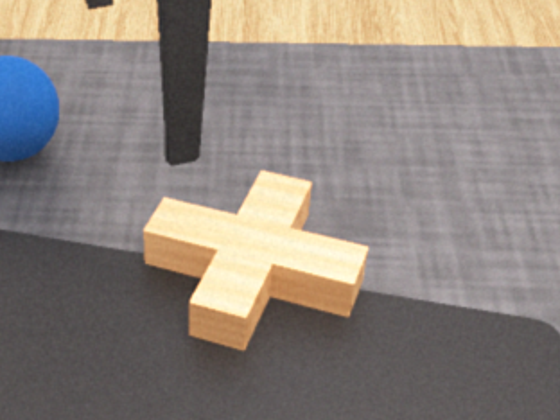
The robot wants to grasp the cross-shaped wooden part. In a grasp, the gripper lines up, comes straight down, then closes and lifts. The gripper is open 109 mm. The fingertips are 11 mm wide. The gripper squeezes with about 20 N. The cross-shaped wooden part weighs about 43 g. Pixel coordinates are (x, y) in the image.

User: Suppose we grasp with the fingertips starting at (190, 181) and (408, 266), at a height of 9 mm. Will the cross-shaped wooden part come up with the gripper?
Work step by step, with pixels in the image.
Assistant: Way in: clear.
The fingers overlap it by 10 mm from their tips.
Width at the pads: 23 mm
Once gripped, the pads press on it head-on.
Weight: about 43 g
Center of mass: (253, 255), 30 mm horizontally from the middle of where it's gripped
The pads can hold that.
Answer: Yes.
